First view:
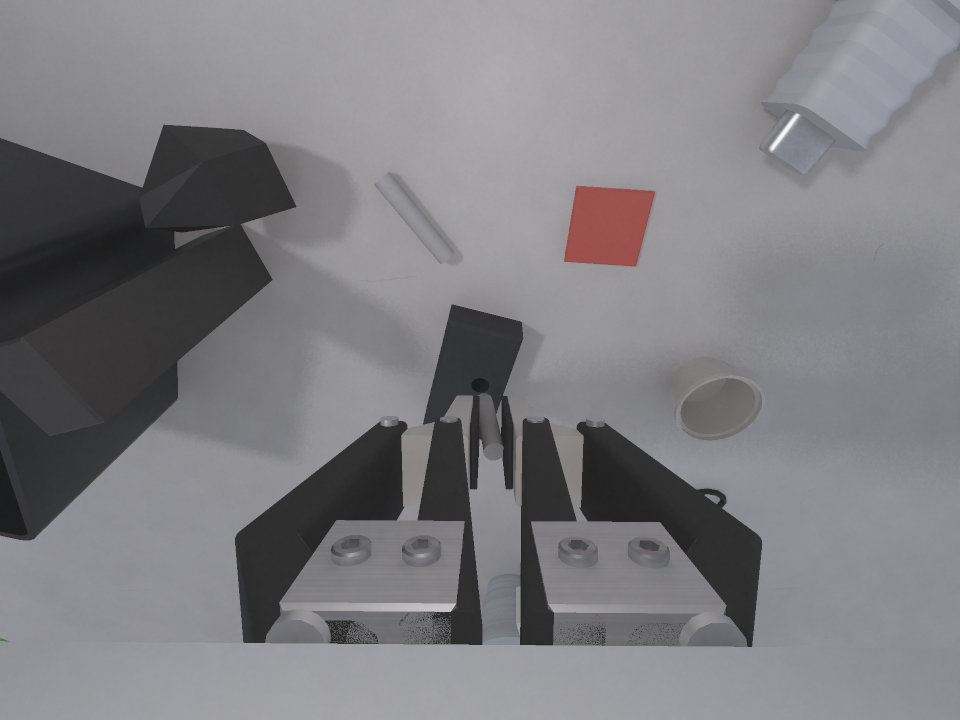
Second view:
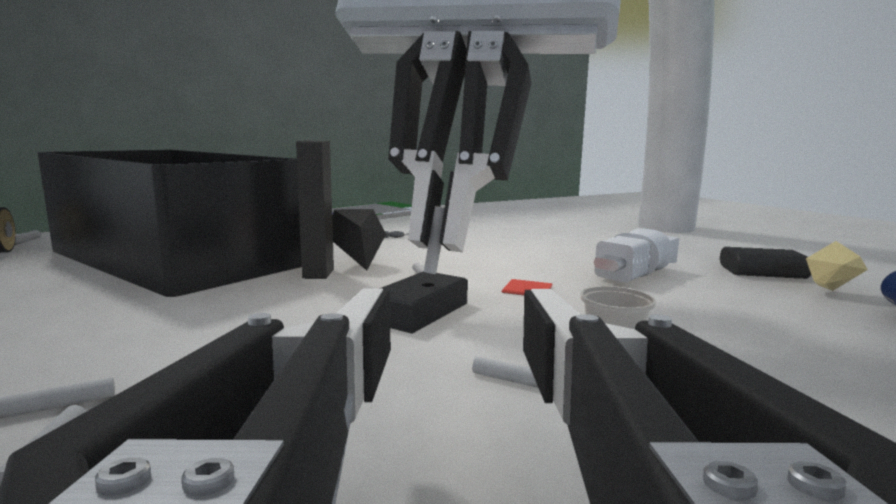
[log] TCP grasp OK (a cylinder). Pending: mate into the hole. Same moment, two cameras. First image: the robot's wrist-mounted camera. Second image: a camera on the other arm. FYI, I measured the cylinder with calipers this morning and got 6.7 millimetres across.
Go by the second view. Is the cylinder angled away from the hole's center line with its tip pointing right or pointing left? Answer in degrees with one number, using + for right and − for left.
-10

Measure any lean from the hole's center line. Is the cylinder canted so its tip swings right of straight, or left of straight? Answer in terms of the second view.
Left

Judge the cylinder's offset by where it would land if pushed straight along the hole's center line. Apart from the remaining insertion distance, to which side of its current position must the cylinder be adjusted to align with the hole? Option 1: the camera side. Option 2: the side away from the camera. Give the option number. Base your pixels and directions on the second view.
2

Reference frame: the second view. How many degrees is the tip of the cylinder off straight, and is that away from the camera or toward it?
6°, toward the camera

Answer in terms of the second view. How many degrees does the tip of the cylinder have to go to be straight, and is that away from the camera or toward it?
6°, away from the camera

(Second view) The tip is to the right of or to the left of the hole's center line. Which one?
right

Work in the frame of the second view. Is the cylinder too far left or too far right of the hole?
right
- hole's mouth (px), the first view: [480, 385]
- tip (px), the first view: [483, 400]
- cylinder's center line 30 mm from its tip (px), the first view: [493, 445]
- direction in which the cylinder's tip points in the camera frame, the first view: [-0.10, -0.40, 0.91]
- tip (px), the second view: [429, 272]
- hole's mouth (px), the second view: [427, 284]
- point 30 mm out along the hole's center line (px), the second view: [428, 227]
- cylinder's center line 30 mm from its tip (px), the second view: [440, 214]
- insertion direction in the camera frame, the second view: [-0.02, 0.97, 0.23]
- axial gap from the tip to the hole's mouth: 7.4 mm
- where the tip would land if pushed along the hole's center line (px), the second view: [429, 286]
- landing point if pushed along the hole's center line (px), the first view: [484, 389]

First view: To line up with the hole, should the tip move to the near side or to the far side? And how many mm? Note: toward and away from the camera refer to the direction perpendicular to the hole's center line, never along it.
near side, 1.9 mm

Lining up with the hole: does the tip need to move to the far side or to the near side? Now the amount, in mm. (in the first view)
near side, 1.9 mm

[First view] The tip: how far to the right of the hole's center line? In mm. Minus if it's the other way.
+1.7

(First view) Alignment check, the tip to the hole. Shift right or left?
left
